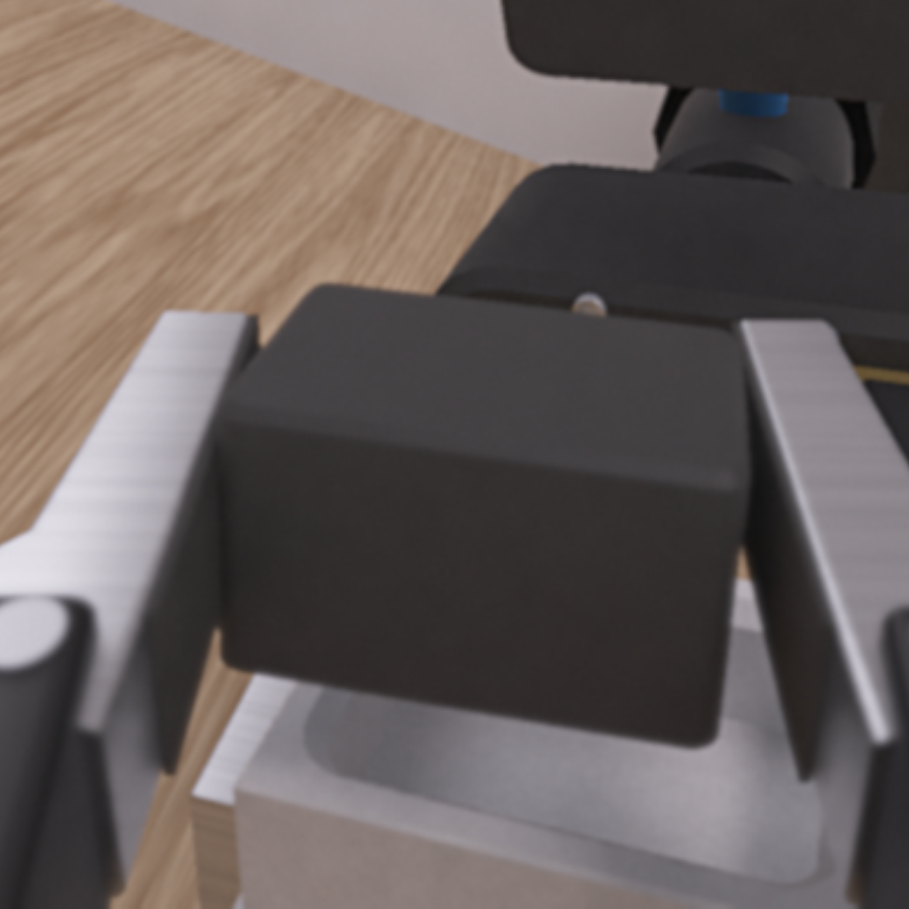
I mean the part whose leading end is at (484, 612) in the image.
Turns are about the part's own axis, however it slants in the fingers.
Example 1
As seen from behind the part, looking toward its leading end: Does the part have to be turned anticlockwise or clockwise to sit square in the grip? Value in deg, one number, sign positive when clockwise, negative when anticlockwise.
-9

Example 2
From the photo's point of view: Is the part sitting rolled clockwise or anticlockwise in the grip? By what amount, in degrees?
9° clockwise
